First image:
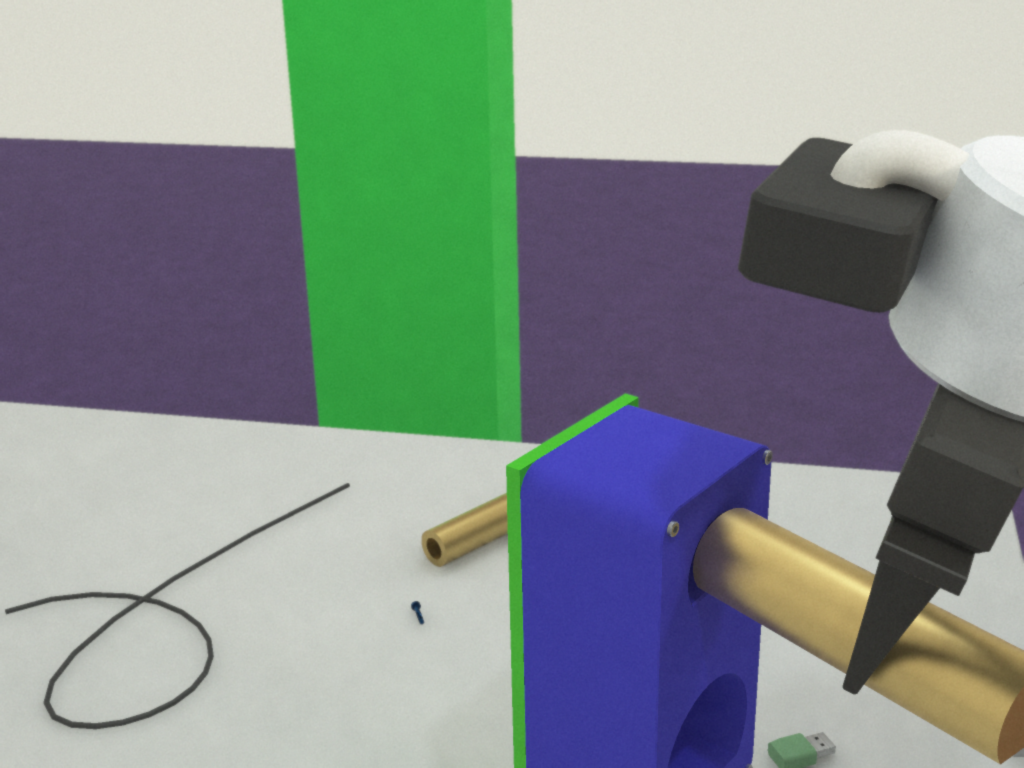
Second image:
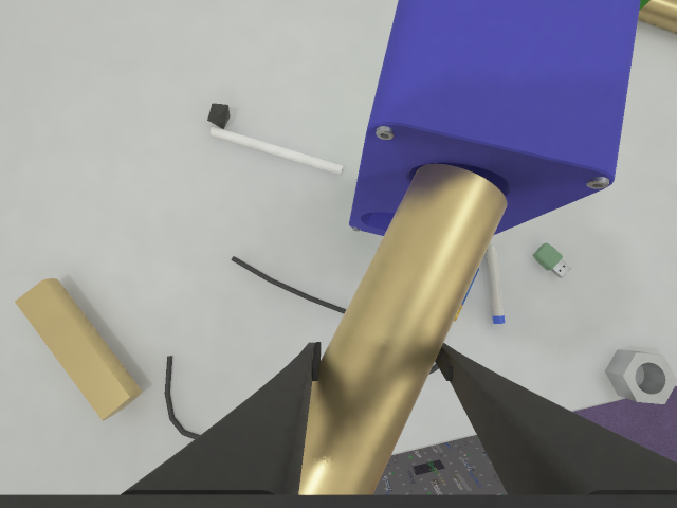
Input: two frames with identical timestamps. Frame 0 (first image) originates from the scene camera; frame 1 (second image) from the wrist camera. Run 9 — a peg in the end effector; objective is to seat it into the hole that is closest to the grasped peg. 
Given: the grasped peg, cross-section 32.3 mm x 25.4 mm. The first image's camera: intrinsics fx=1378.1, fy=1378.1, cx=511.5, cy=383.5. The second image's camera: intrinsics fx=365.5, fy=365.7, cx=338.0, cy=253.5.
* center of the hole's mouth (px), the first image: [715, 561]
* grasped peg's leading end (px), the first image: [726, 551]
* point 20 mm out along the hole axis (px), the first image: [766, 579]
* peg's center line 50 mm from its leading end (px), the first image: [840, 613]
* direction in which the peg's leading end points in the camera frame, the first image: [-0.61, -0.31, 0.73]
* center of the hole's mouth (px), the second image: [456, 184]
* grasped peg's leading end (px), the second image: [459, 190]
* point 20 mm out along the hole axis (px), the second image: [445, 237]
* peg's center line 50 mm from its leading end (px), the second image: [395, 321]
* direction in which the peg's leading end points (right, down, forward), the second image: [0.46, -0.88, 0.12]
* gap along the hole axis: 4.0 mm
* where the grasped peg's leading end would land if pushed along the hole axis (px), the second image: [461, 180]
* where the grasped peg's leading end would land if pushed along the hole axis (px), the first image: [716, 547]

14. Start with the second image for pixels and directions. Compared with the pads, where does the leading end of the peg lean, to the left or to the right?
right

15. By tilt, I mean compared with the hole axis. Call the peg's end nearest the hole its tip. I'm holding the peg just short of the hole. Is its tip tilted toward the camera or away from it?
Away from the camera.

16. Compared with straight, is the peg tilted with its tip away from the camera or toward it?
It's tilted with its tip away from the camera.

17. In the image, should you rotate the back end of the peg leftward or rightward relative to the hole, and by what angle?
Rightward, 13°

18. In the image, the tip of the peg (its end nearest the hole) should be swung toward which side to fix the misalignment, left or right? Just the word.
left

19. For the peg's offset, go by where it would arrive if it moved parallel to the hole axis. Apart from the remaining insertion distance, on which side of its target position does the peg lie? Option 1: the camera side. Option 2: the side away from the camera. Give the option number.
1

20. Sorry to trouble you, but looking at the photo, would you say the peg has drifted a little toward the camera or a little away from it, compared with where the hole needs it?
toward
